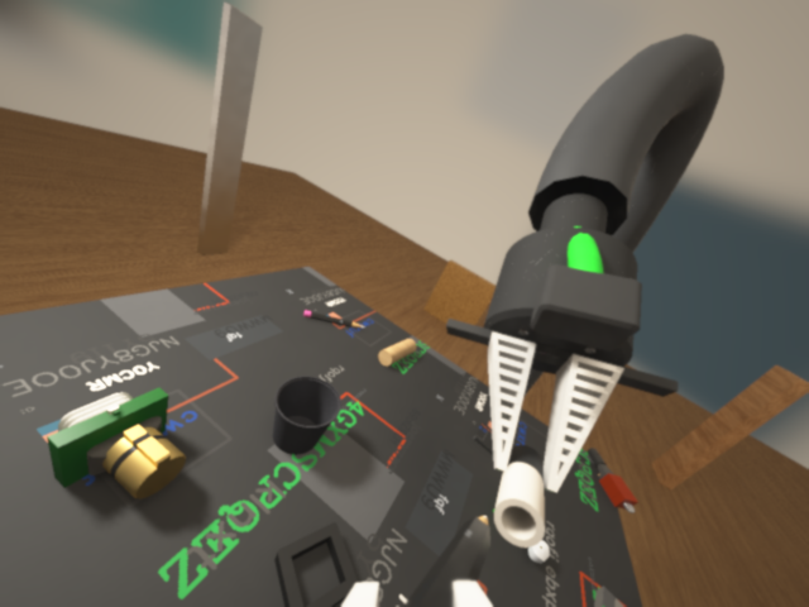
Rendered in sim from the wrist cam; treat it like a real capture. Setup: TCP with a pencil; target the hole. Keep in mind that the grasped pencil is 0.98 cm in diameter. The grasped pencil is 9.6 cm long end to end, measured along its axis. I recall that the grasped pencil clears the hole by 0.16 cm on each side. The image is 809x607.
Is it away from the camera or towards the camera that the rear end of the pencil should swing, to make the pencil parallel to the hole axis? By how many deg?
away, 22°

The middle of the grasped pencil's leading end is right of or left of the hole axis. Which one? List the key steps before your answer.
Leading end at (485, 517), hole at (518, 522)
Gap along the axis ≈ 2.8 mm
Pushed straight in, it lands at (486, 512)
Its miss has a component of 33.7 px left
Scale that way ≈ 2.77 px/mm
Offset = 33.7 / 2.77 = 12.2 mm
=> left
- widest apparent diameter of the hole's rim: 39 px
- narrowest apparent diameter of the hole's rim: 29 px
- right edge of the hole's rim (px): (536, 530)
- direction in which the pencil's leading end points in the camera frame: [0.35, 0.36, 0.86]
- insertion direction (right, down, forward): [0.40, -0.02, 0.92]
